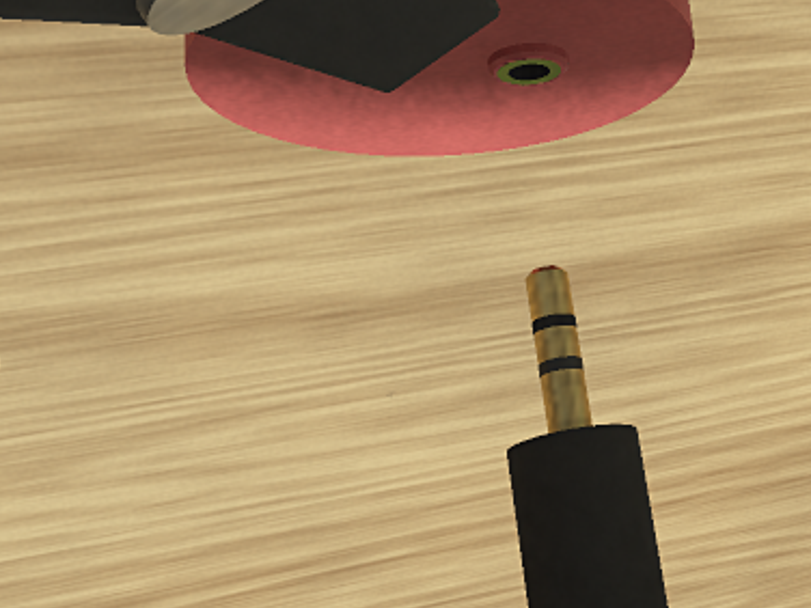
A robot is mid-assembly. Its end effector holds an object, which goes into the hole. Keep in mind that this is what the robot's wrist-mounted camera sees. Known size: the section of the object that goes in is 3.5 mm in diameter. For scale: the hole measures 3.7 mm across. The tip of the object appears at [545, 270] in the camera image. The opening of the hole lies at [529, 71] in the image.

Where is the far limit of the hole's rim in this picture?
[529, 79]
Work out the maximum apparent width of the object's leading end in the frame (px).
30 px
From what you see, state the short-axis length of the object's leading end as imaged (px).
9 px
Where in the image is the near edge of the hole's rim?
[528, 63]
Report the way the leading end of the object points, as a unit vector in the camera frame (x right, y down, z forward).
[-0.18, -0.92, 0.36]
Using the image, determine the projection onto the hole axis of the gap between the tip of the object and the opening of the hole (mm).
19 mm
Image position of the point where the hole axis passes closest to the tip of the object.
[546, 280]
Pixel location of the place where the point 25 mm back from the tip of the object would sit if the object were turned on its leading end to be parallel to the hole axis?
[572, 590]
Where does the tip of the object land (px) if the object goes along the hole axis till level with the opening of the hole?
[528, 56]
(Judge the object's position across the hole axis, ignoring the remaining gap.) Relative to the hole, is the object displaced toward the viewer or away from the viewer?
Toward the viewer
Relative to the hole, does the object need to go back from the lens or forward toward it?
Back from the lens, 3 mm.
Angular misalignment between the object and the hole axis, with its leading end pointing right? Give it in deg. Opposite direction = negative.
-4
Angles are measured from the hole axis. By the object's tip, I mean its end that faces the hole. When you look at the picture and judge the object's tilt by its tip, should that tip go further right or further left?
The tip should go further right.
